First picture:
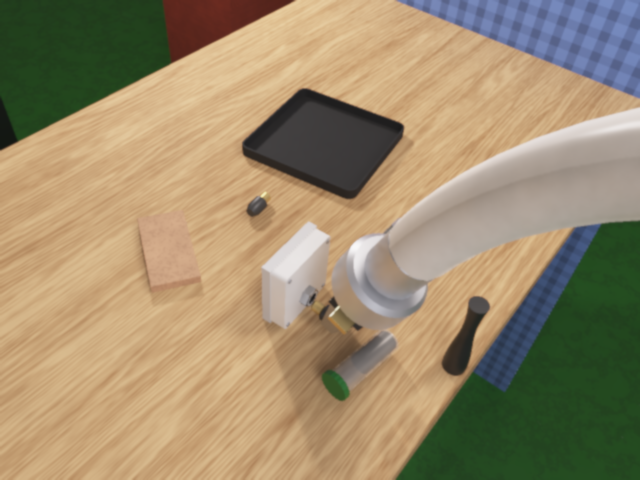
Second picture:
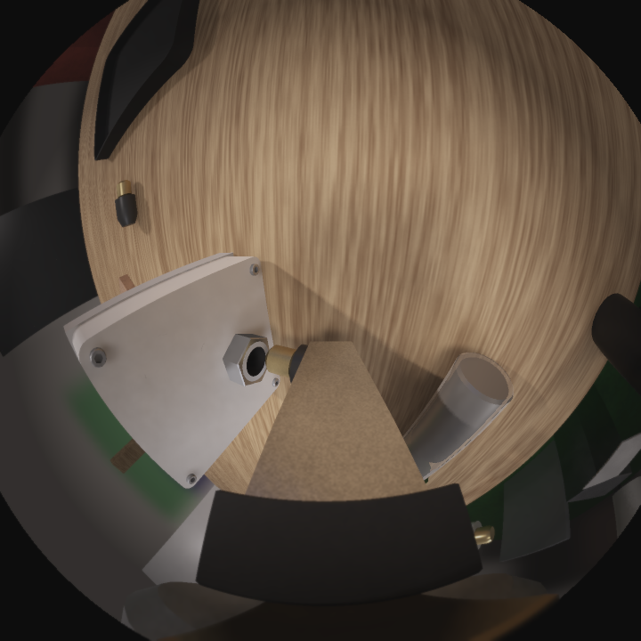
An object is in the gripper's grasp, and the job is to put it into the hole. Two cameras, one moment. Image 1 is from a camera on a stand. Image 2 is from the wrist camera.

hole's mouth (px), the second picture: [256, 361]
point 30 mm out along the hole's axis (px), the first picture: [336, 312]
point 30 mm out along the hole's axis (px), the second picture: [321, 381]
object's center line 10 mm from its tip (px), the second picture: [290, 363]
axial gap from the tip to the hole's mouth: 2.7 mm
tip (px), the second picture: [270, 357]
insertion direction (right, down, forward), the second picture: [-0.92, -0.15, 0.37]
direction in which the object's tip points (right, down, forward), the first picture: [-0.79, -0.52, 0.32]
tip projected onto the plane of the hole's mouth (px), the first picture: [311, 303]
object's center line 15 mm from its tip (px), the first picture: [324, 312]

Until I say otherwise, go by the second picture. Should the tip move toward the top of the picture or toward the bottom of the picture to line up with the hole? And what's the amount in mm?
down, 3.4 mm

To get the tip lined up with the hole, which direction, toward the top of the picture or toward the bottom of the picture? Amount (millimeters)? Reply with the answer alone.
down, 3.4 mm
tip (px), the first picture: [313, 304]
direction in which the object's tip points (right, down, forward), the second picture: [-0.94, -0.15, 0.29]
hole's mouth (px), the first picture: [312, 298]
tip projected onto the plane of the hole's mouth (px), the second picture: [265, 356]

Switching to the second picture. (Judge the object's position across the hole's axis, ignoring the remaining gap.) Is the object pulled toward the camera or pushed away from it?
pushed
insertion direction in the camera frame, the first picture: [-0.82, -0.45, 0.35]

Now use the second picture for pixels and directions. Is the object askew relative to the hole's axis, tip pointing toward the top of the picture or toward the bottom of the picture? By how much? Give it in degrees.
down, 1°

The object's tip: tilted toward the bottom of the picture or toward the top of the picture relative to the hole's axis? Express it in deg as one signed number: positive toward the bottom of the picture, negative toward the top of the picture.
+1

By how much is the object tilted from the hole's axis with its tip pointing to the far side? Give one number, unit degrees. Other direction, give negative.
-5

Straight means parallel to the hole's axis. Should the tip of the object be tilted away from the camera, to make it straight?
Yes

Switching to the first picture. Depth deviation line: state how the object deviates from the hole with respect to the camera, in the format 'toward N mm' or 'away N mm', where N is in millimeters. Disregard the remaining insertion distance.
away 4.4 mm

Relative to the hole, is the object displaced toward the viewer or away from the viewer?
Away from the viewer
